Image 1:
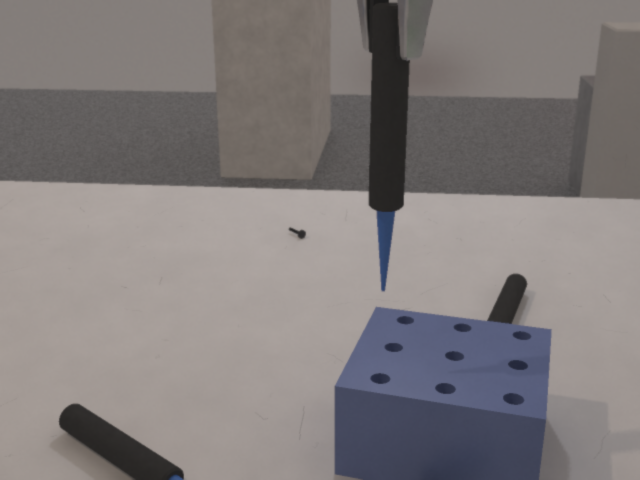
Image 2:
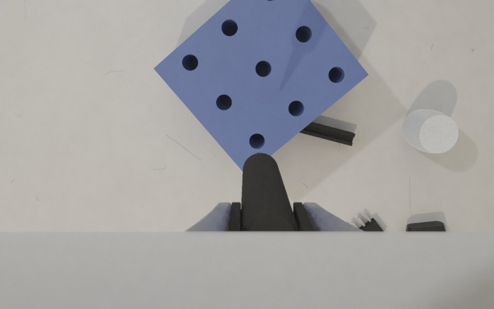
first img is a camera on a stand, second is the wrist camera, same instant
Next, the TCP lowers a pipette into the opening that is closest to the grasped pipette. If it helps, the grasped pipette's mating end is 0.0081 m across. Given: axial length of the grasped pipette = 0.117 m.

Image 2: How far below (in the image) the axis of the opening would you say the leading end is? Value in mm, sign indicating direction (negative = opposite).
0
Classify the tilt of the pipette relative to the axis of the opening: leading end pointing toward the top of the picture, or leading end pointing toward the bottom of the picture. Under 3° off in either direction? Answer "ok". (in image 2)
ok
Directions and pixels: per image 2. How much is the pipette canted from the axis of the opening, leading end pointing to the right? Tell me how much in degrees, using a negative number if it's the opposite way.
-0.4
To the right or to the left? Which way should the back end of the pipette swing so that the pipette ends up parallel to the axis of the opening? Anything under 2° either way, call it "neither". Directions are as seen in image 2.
neither
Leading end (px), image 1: (383, 290)
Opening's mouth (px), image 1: (380, 378)
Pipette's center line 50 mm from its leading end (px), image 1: (386, 177)
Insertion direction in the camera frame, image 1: [0.00, 0.93, 0.37]
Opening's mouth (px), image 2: (257, 141)
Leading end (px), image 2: (258, 153)
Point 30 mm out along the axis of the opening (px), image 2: (257, 149)
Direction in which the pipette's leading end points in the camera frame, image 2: [0.00, -0.17, 0.98]
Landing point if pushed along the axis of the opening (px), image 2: (256, 140)
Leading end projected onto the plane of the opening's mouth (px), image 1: (380, 378)
